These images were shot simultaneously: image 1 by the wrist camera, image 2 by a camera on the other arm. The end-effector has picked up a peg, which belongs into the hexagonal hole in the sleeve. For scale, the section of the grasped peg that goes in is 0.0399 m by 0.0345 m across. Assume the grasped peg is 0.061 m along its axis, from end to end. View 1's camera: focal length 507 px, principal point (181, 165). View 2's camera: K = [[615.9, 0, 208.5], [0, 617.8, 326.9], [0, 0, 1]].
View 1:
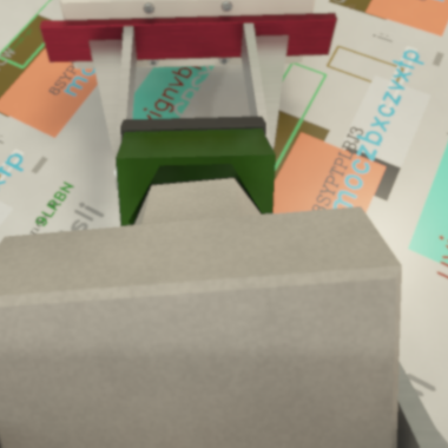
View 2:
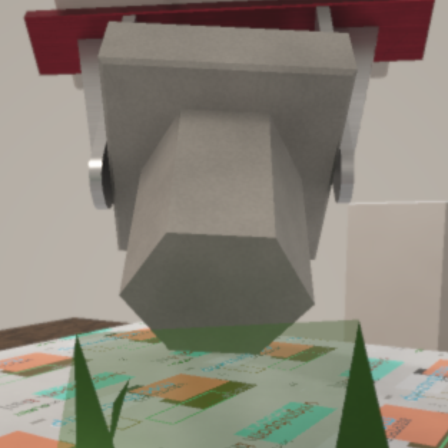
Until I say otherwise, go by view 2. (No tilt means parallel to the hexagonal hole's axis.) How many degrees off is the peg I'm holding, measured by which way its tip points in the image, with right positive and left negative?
-3°
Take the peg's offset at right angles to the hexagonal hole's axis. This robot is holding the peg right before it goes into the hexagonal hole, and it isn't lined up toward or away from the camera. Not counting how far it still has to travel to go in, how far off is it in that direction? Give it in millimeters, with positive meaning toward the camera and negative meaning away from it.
+4 mm
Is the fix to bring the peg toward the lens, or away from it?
Away from the lens, 4 mm.
